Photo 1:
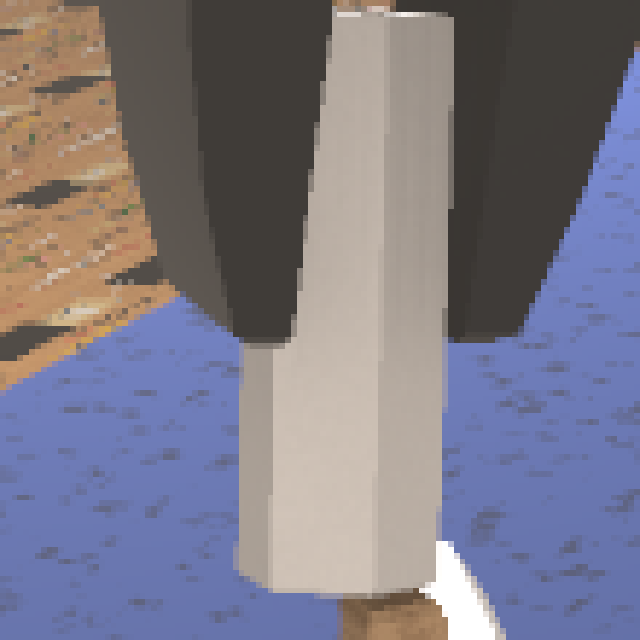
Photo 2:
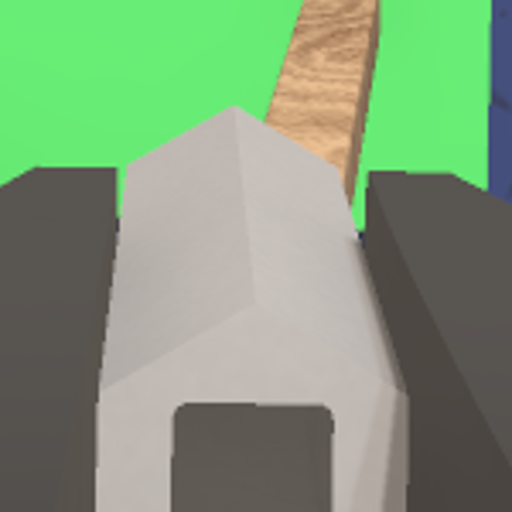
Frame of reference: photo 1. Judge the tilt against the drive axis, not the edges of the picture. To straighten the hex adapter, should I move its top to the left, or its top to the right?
Top to the left
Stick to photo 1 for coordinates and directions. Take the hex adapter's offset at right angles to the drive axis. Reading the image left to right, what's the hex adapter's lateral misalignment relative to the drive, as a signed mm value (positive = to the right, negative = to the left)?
-3.8 mm
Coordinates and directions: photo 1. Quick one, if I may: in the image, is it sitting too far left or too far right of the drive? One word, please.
left
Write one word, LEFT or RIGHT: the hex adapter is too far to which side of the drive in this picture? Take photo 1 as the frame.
LEFT
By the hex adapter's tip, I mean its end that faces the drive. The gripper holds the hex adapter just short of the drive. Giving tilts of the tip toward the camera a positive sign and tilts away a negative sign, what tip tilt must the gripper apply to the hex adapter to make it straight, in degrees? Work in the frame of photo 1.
-8°
